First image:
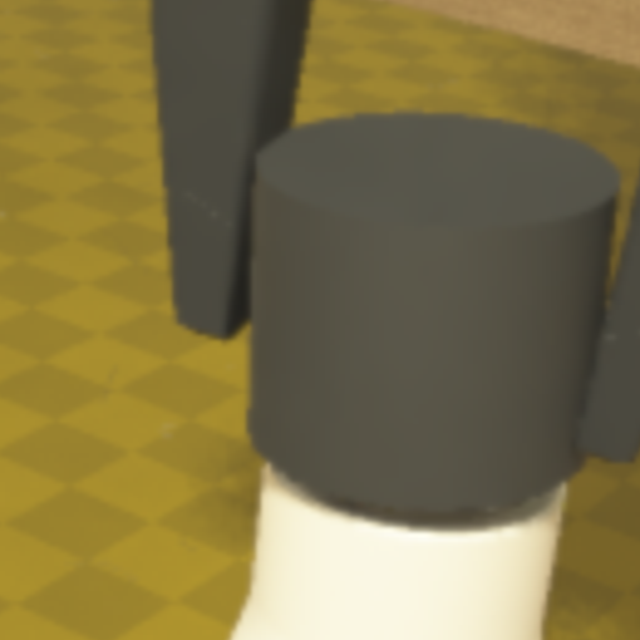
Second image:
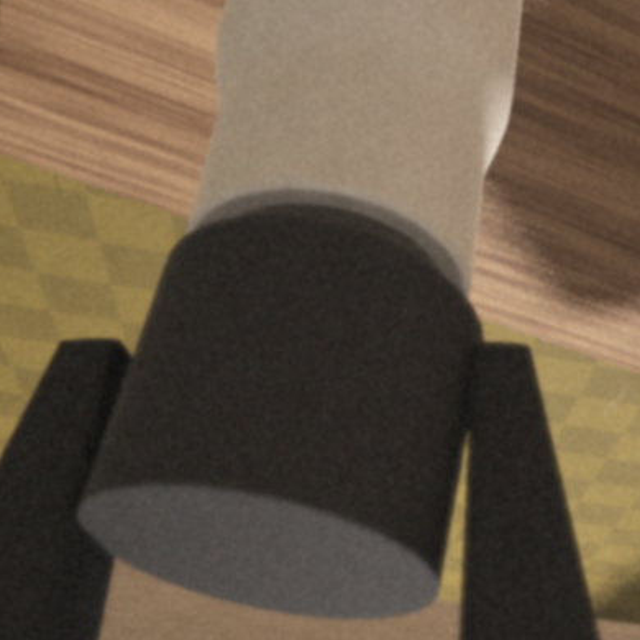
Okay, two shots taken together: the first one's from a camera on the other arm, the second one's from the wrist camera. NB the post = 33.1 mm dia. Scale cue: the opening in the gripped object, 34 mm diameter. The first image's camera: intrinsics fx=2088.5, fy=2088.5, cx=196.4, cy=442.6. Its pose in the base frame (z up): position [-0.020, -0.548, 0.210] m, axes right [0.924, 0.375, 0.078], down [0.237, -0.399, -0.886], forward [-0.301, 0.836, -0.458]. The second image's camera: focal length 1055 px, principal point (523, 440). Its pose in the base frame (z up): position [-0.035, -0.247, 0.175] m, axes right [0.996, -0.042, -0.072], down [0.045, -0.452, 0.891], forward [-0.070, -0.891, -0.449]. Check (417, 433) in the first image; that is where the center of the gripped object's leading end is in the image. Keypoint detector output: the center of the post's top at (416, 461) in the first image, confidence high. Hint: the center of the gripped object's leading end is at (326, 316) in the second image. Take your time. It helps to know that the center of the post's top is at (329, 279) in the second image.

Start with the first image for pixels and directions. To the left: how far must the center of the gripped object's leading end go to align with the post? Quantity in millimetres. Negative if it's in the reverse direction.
-0.4
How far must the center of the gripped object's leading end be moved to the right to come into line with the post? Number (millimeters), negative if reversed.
0.4
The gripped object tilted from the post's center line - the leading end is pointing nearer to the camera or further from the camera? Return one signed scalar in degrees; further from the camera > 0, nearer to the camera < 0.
-0.8
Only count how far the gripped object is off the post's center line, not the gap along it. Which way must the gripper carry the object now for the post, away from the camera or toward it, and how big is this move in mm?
Away from the camera, 1.6 mm.
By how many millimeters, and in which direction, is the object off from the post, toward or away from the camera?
1.6 mm toward the camera
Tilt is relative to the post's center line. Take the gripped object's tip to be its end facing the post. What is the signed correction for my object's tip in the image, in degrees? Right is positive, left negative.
-3.5°
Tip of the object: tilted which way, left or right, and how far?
3.5° to the right
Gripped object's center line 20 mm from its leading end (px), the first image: (429, 261)
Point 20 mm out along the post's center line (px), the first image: (440, 294)
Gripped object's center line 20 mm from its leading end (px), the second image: (286, 470)
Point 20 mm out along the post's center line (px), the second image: (300, 431)
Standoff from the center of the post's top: 4.1 mm
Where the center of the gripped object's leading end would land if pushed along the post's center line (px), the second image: (332, 287)
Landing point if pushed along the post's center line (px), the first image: (412, 467)
